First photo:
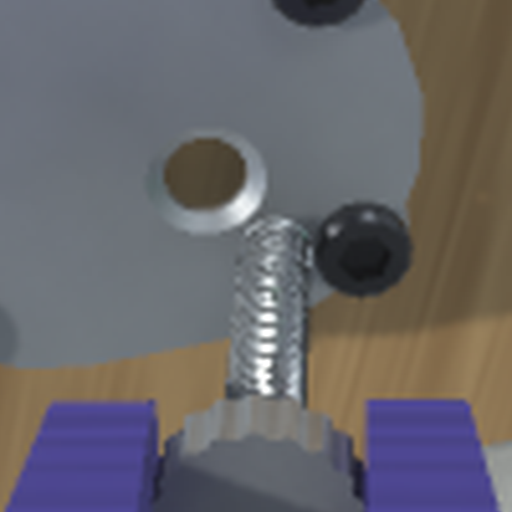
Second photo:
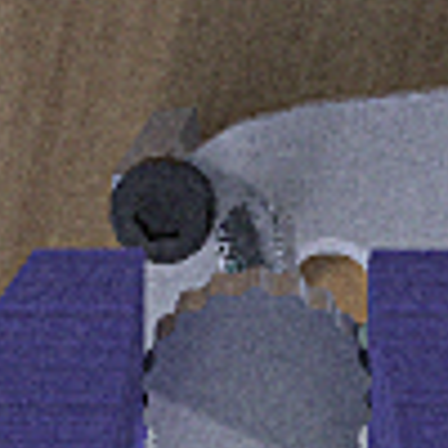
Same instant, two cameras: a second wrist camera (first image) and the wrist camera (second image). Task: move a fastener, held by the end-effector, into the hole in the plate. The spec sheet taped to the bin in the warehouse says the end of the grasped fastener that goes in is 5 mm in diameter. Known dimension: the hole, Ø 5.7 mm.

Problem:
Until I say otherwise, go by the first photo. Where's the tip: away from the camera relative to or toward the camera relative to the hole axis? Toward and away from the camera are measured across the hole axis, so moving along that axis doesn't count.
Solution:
Away

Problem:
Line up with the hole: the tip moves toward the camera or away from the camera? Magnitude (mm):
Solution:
Toward, 5.0 mm

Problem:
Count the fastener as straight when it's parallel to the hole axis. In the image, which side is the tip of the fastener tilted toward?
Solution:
Right

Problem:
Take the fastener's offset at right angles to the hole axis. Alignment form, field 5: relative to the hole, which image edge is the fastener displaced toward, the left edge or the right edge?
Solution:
Right edge

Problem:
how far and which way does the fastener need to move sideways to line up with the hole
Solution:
3.9 mm left
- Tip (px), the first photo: (275, 247)
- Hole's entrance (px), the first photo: (206, 181)
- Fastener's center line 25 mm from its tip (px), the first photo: (261, 467)
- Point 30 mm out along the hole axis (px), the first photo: (242, 434)
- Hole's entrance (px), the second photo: (329, 298)
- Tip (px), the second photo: (256, 235)
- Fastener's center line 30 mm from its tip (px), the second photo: (256, 398)
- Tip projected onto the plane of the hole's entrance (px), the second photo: (260, 227)
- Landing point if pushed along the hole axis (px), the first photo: (273, 235)
